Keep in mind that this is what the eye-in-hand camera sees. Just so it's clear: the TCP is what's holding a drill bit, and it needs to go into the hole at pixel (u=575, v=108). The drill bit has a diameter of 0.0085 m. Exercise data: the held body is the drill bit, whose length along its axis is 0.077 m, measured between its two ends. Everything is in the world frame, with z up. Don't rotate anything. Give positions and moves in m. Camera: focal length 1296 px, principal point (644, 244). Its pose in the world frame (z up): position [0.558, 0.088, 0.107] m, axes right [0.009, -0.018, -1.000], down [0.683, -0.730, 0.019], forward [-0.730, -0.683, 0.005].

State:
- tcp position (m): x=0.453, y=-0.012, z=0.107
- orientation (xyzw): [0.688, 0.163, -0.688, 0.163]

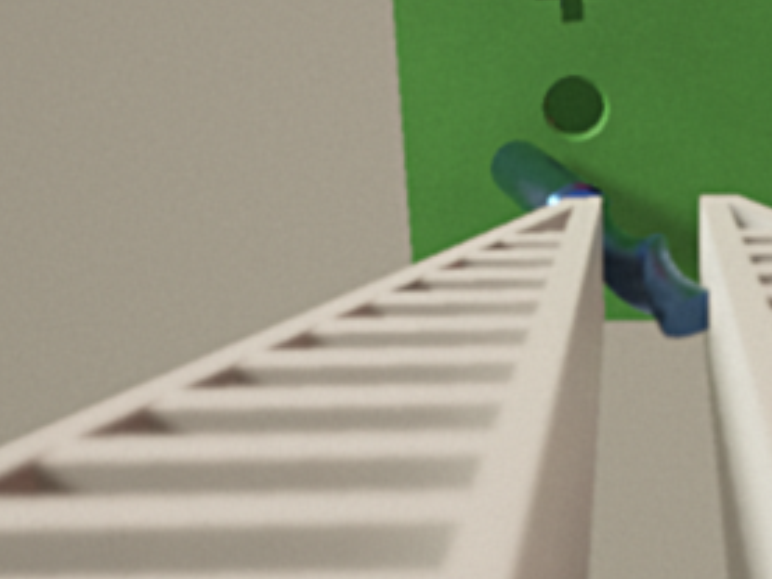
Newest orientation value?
[0.688, 0.163, -0.688, 0.163]
